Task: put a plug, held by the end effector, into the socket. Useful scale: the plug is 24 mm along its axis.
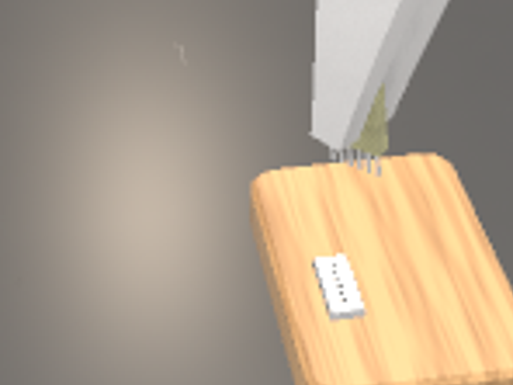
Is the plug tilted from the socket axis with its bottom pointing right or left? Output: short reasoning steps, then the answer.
Bottom at (355, 167)
10 mm back along its center line: (352, 131)
If it were straight, that would be at (359, 130)
The difference has a component of 6.9 px left
At about 4.51 px/mm, that's 6.9 / 4.51 = 1.5 mm
Its top leans asin(1.5 / 10) = 9° that way, so its bottom points right
So: right
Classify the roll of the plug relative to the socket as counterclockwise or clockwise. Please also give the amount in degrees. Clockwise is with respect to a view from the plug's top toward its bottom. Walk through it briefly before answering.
Across its bottom, its midline runs from (332, 158) to (379, 176)
Matched to the socket, that would run from (349, 150) to (362, 185)
So it's rolled about 40° counterclockwise
So: counterclockwise, 40°
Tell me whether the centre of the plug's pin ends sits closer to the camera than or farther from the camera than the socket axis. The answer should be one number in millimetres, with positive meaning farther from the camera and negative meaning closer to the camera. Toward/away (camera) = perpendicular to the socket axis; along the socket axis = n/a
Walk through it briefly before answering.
Bottom at (355, 167), socket at (338, 282)
Gap along the axis ≈ 38.5 mm
Pushed straight in, it lands at (342, 292)
Its miss has a component of 9.3 px closer to the camera
Scale that way ≈ 2.63 px/mm
Offset = 9.3 / 2.63 = 3.5 mm
So: -3.5
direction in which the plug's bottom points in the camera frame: [0.20, 0.63, 0.75]
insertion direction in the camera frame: [0.05, 0.66, 0.75]
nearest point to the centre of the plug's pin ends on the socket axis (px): (351, 157)
